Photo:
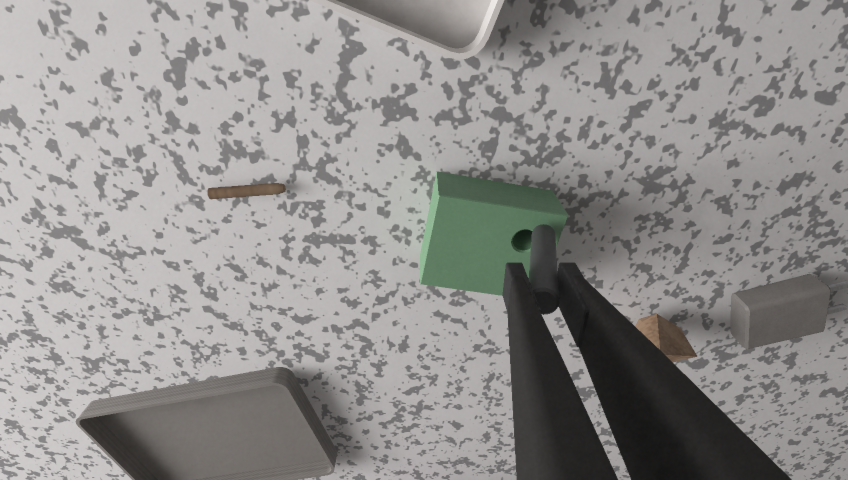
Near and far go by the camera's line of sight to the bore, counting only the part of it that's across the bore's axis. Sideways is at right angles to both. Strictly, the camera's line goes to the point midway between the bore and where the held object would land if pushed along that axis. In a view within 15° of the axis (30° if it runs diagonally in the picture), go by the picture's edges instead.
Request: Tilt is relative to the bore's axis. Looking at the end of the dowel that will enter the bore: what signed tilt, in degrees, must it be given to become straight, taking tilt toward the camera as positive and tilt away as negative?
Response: 13°
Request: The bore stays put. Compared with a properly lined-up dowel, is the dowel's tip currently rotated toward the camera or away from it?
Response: The tip is rotated 13° away from the camera.
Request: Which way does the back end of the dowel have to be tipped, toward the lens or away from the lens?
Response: Away from the lens
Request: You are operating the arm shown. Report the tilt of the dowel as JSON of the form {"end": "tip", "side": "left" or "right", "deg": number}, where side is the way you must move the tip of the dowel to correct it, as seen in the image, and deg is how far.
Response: {"end": "tip", "side": "left", "deg": 10}
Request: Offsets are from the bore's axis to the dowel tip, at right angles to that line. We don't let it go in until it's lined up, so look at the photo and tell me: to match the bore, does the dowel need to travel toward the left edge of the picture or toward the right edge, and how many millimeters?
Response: Toward the left edge, 9.6 mm
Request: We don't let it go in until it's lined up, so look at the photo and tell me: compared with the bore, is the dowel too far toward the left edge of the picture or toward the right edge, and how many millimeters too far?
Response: Toward the right edge, 9.6 mm
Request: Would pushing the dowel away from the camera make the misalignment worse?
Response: No
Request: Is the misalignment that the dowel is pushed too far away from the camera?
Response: No
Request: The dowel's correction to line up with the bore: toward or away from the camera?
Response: Away
